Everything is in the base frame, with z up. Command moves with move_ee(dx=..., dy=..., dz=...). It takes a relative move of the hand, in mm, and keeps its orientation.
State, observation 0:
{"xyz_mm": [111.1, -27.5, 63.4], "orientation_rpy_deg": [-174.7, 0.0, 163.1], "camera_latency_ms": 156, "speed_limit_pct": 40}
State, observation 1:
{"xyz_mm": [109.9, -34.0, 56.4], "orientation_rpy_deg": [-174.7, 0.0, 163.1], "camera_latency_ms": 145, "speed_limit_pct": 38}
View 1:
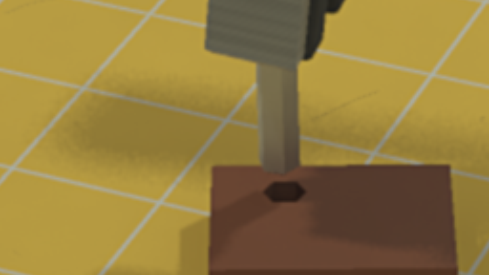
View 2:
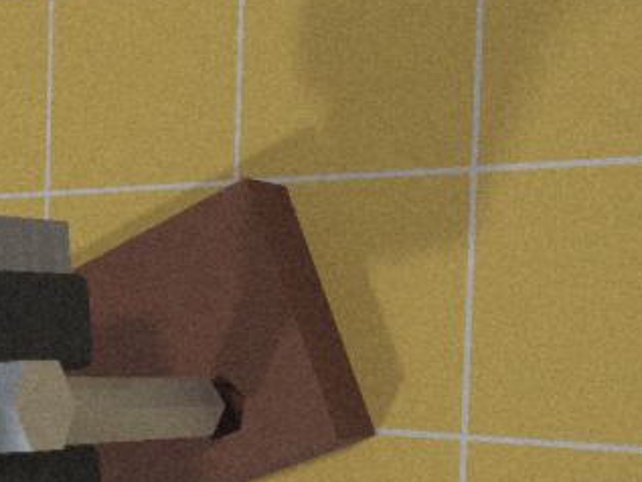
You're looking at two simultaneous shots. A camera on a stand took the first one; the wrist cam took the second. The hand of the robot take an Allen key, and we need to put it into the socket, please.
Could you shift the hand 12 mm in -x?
move_ee(dx=-12.0, dy=0.0, dz=0.0)
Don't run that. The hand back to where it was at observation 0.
move_ee(dx=1.2, dy=6.5, dz=7.0)
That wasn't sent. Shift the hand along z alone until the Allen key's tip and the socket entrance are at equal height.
move_ee(dx=0.0, dy=0.0, dz=-6.8)
